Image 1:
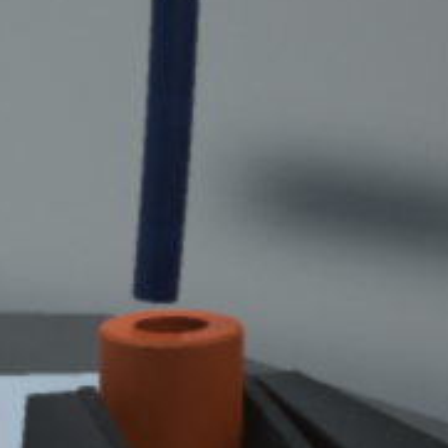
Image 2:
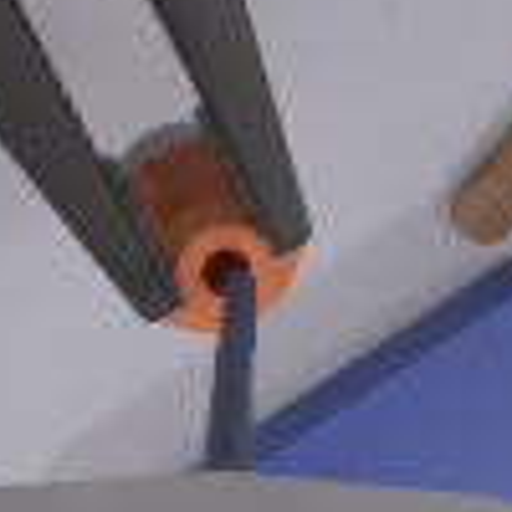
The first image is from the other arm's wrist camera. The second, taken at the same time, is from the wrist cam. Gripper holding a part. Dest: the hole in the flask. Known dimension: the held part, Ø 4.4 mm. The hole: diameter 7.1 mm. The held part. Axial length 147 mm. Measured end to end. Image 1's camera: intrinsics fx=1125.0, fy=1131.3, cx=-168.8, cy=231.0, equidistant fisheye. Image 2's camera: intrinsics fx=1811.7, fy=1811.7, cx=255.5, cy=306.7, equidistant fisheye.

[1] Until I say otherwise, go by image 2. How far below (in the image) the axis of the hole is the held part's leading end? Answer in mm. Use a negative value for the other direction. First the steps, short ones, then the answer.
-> Tip at (240, 283), hole at (226, 273)
Gap along the axis ≈ 2.2 mm
Pushed straight in, it lands at (238, 280)
Its miss has a component of 7.5 px down in the image
Scale that way ≈ 7.13 px/mm
Offset = 7.5 / 7.13 = 1.1 mm
Final answer: 1.1
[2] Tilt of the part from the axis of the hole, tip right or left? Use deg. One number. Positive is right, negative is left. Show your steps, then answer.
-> Tip at (240, 283)
50 mm back along its center line: (234, 362)
If it were straight, that would be at (283, 359)
The difference has a component of 48.4 px left
At about 9.02 px/mm, that's 48.4 / 9.02 = 5.4 mm
Its back end leans asin(5.4 / 50) = 6° that way, so its tip points right
Final answer: 6
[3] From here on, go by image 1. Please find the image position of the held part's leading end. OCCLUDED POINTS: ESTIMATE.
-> (155, 298)
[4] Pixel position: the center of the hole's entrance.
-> (171, 324)
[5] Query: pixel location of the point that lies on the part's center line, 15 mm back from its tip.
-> (167, 136)
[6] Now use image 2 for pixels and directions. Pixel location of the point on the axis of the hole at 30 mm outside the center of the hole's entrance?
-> (247, 313)
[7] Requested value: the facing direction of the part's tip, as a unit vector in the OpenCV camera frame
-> [0.00, -0.19, 0.98]
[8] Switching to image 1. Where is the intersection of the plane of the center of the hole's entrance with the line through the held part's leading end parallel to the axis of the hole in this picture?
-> (155, 321)
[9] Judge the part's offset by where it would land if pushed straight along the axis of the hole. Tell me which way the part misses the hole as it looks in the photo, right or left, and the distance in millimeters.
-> Left, 1.5 millimeters
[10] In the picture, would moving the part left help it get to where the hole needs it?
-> No
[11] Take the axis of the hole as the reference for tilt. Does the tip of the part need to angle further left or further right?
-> Further right
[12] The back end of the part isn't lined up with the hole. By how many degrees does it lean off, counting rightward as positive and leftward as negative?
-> +6°
